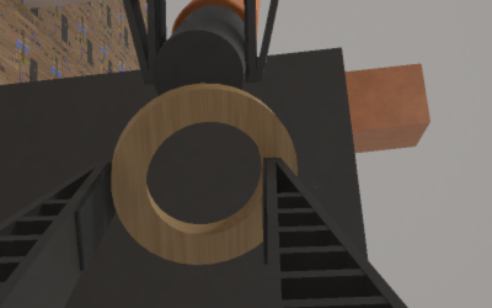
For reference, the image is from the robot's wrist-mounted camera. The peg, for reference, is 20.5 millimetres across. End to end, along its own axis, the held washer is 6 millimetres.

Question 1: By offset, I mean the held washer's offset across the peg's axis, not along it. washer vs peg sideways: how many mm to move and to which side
7.9 mm, left

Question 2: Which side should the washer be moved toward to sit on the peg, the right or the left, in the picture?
left

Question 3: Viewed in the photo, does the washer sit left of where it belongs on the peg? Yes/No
No

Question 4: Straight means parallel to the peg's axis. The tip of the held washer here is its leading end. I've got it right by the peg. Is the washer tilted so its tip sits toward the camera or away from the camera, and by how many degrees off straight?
Tip away from the camera, 4°

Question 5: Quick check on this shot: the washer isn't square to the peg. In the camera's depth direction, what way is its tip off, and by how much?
Away from the camera, 4°

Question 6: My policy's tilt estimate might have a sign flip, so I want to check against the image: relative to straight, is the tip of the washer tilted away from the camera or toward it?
The tip is tilted away from the camera.

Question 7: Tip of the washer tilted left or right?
Left

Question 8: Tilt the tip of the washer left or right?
Right

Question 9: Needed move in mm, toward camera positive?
19.1 mm
